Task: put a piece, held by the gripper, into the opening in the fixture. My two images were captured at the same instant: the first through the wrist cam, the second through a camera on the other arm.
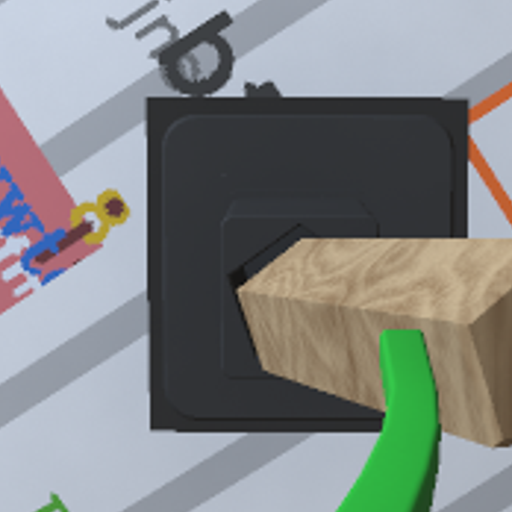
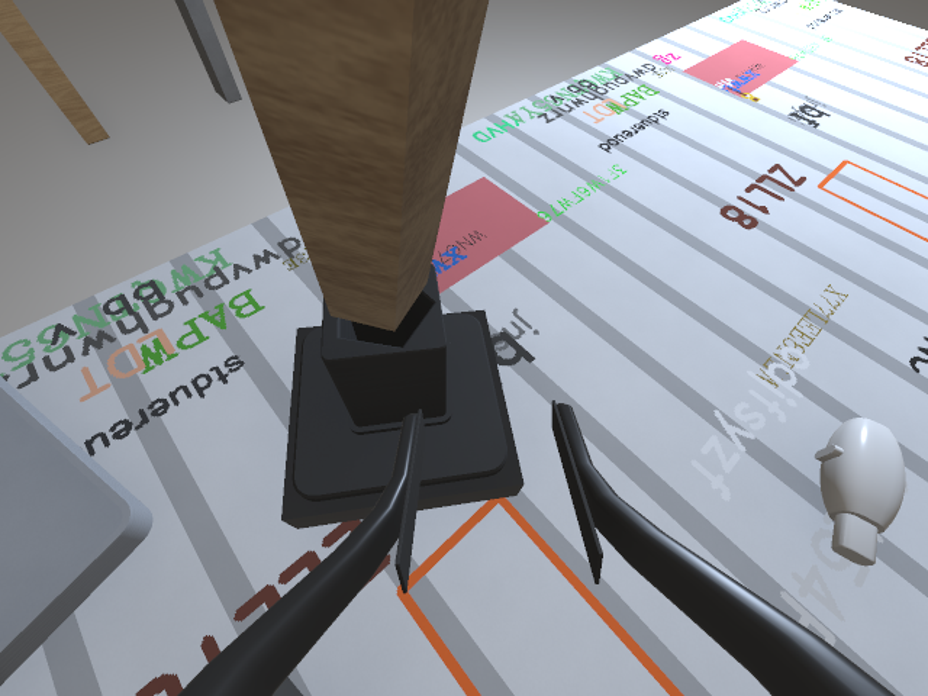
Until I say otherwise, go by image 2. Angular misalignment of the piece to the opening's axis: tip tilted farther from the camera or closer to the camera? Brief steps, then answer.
If it were straight, the piece would be seen about 42° from end-on
It's seen about 24° from end-on
Its rear end leans 42 - 24 = 18° closer to the camera, so its tip points farther from the camera
=> farther
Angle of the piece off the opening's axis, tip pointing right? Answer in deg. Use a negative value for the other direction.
-4
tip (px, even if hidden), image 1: [300, 310]
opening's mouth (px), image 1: [299, 298]
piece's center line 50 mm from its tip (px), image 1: [395, 326]
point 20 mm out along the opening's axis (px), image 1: [301, 314]
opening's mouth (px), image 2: [382, 307]
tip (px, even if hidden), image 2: [374, 286]
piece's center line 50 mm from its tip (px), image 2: [365, 151]
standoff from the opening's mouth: 9.4 mm
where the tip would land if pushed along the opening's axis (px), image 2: [379, 307]
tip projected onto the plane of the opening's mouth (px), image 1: [300, 302]
